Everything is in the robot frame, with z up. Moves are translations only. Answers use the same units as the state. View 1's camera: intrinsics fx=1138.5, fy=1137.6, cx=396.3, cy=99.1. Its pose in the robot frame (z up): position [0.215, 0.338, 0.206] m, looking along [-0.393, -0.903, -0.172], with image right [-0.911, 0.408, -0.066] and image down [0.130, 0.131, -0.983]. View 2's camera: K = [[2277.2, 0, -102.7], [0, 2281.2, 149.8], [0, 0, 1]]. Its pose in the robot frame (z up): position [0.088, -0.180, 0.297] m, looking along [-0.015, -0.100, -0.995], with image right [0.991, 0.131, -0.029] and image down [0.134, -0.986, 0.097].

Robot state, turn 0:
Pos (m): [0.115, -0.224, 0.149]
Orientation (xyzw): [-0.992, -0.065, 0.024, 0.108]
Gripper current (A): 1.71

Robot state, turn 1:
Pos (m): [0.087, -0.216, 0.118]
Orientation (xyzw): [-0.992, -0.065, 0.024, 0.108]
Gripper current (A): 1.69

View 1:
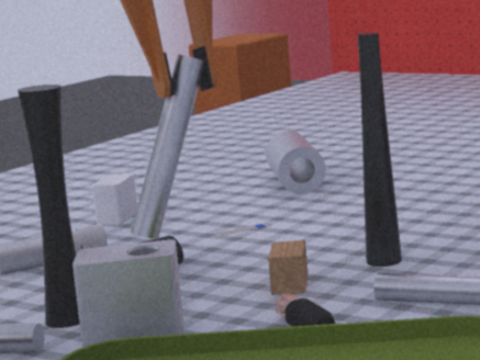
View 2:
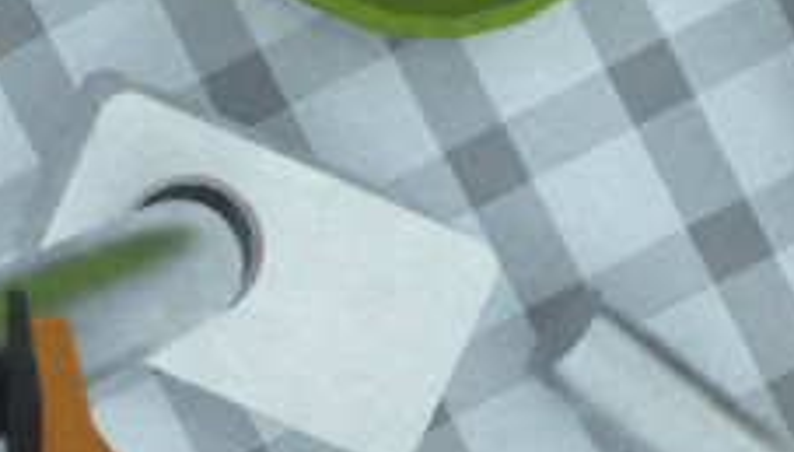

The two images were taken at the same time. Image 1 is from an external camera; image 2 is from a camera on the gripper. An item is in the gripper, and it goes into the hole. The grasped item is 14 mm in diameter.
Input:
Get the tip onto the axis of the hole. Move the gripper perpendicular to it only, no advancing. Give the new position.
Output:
[0.089, -0.215, 0.118]
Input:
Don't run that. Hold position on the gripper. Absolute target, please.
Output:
[0.087, -0.216, 0.118]
